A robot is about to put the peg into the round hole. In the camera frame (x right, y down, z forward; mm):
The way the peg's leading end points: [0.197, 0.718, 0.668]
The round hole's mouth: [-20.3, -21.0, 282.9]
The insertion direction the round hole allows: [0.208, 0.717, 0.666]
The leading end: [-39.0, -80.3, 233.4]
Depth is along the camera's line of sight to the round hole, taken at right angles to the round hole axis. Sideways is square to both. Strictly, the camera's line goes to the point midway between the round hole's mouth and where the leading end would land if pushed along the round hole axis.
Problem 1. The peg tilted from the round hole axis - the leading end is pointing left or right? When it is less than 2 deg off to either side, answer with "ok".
ok
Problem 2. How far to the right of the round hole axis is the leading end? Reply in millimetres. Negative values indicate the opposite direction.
-1.2
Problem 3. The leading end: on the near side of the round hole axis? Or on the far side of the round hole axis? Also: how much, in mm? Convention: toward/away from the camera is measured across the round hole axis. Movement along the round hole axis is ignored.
Far side, 4.6 mm
